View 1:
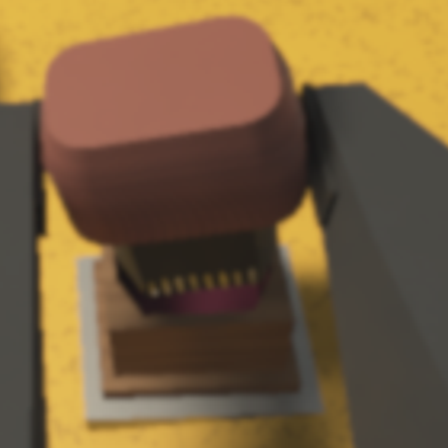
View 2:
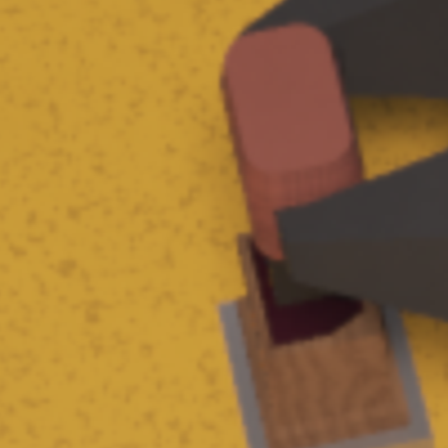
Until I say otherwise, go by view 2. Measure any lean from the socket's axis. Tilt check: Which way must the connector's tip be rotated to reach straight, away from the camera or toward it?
The tip must be rotated 7° toward the camera.

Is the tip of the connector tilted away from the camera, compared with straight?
Yes

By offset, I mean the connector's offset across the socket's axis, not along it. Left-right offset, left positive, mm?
-1.5 mm

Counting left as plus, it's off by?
-1.5 mm
